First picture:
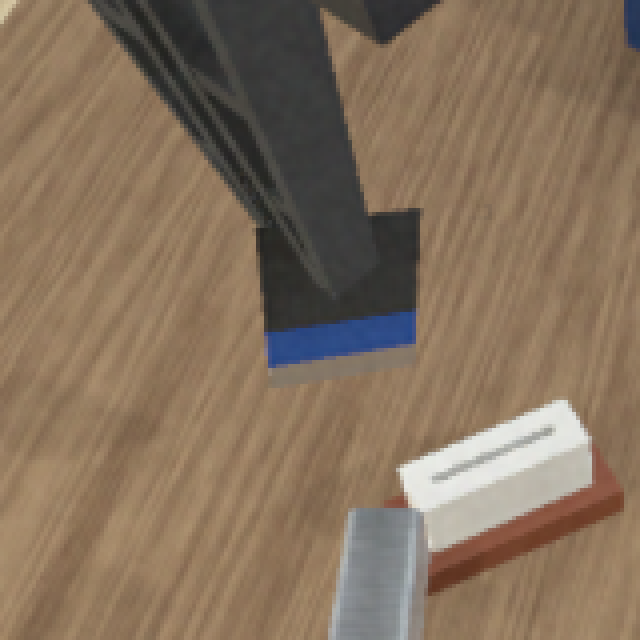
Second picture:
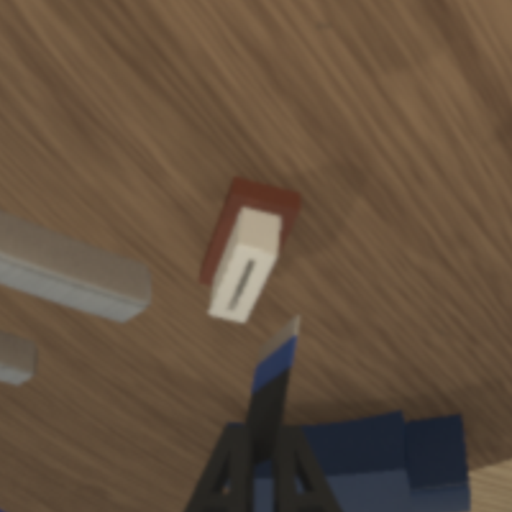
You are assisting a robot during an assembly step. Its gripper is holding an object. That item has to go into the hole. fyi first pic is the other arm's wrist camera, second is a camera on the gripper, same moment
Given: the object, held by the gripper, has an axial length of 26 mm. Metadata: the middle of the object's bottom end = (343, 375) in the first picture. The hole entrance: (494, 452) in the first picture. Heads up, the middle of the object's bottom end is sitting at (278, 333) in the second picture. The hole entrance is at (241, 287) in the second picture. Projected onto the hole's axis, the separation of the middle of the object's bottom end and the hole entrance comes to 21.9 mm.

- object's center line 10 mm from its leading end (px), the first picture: (342, 320)
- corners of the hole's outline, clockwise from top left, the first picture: (429, 475), (552, 423), (557, 430), (433, 482)
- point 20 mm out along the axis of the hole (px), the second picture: (231, 362)
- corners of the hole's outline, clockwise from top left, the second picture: (249, 260), (256, 261), (233, 312), (227, 310)
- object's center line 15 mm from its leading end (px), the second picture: (265, 406)
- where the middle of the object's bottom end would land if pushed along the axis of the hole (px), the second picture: (284, 247)
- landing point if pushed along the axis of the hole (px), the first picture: (376, 472)
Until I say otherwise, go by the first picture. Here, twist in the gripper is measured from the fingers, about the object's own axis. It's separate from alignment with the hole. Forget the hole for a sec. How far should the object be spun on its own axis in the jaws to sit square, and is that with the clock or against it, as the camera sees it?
21.6 degrees against the clock
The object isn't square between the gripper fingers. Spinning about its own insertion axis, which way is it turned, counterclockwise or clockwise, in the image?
clockwise
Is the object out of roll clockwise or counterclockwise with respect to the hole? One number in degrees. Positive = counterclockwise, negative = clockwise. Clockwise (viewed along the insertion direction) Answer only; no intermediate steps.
-6.2
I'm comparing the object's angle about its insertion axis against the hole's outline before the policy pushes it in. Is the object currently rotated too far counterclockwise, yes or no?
No.
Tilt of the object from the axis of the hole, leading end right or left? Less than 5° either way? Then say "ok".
left
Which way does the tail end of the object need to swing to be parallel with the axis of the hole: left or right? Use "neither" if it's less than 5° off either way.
left
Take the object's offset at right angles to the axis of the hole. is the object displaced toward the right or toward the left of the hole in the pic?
toward the left
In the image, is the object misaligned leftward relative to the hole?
Yes
